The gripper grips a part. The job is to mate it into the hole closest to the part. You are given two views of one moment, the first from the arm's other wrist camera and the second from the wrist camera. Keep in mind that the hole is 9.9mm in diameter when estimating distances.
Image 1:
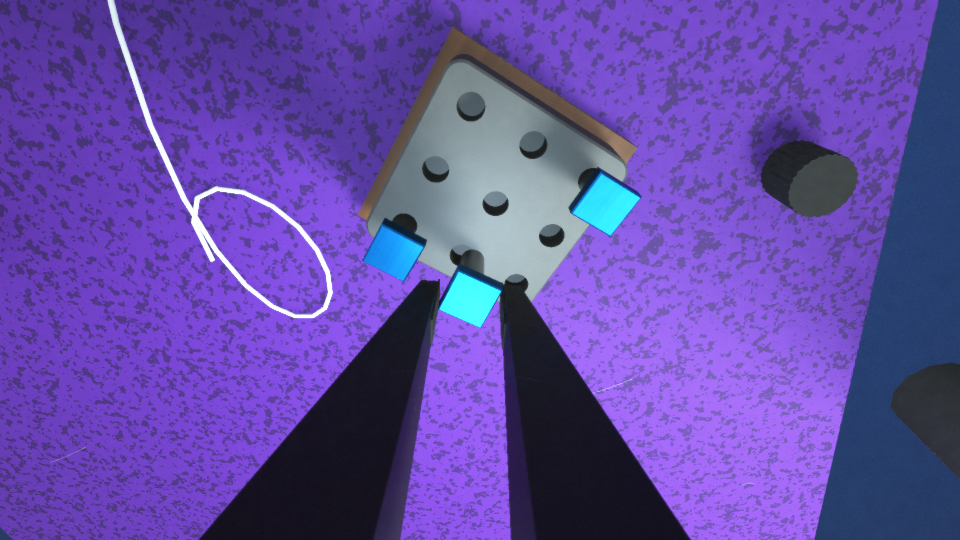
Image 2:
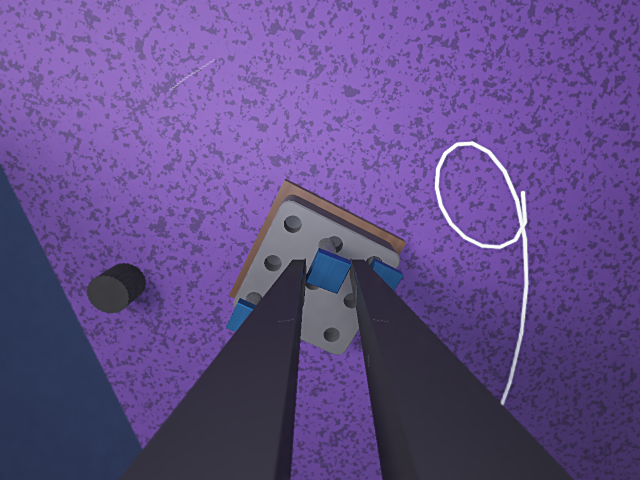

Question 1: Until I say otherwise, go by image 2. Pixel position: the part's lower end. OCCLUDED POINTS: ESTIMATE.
(326, 245)
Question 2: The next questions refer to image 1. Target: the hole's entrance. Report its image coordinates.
(462, 255)
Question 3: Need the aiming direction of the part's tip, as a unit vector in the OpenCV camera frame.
[0.01, -0.40, 0.92]
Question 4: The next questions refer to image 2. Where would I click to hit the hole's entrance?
(334, 244)
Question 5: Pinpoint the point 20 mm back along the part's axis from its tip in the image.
(327, 260)
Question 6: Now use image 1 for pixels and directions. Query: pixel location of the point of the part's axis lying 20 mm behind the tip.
(471, 280)
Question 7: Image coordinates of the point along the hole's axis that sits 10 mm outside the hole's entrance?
(460, 267)
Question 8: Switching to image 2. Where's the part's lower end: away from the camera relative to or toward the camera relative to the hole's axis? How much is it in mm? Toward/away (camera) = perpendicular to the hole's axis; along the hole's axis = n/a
0.9 mm toward
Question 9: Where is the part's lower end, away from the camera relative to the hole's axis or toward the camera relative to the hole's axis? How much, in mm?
0.9 mm toward
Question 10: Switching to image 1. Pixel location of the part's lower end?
(472, 259)
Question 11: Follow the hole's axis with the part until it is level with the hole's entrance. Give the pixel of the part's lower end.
(472, 257)
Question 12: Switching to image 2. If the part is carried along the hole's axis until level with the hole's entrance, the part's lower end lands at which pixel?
(326, 244)
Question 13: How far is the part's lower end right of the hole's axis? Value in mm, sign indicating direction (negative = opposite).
-4.1
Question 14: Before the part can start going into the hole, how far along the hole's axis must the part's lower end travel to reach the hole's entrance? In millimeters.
1.7 mm
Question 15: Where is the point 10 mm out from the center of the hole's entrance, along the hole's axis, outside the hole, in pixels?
(334, 250)
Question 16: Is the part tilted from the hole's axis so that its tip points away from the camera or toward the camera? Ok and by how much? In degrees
5° toward
